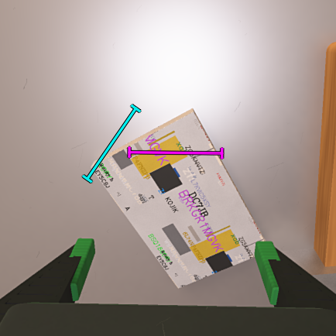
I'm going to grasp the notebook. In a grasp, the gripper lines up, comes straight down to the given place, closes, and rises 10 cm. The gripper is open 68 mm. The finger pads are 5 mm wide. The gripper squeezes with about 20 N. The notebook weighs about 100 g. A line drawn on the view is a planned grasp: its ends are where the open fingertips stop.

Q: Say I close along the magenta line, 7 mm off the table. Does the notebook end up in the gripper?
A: No.
